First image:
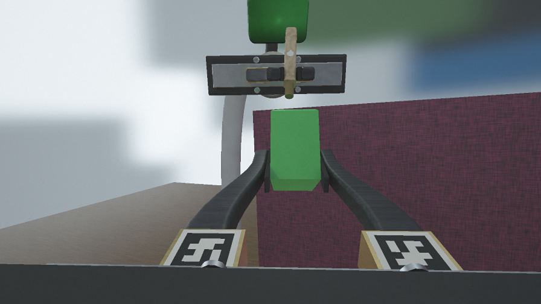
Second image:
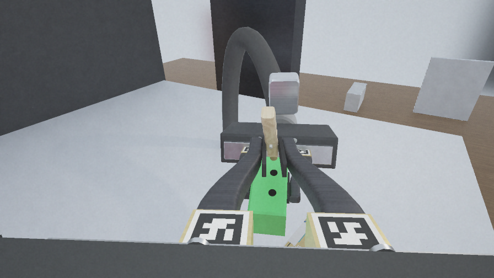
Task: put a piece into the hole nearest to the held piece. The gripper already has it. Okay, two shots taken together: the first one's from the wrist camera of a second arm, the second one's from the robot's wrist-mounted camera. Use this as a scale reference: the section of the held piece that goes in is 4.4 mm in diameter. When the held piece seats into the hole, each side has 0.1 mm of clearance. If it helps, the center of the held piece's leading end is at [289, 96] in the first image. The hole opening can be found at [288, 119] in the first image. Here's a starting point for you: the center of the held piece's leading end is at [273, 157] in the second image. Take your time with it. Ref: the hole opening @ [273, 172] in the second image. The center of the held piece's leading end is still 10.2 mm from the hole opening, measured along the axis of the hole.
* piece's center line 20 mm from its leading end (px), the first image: [290, 64]
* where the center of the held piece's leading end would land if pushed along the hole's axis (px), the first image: [289, 115]
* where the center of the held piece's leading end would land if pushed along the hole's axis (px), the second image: [273, 167]
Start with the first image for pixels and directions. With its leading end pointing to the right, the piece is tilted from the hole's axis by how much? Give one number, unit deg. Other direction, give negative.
-2
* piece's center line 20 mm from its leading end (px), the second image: [271, 140]
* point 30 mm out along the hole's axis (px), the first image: [288, 65]
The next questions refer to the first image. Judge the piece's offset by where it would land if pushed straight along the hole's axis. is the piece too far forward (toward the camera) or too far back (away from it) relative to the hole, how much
too far forward, 3.9 mm
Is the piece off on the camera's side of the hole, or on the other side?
the camera's side
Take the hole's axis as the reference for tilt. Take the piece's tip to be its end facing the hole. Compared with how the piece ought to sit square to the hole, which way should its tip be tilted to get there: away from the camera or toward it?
Away from the camera
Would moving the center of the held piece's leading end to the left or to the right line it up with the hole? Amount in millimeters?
0.3 mm left
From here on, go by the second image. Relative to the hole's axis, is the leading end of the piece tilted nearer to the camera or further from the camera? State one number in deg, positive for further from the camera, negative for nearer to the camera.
+9
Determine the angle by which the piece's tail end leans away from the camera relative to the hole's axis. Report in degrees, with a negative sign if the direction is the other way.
-9
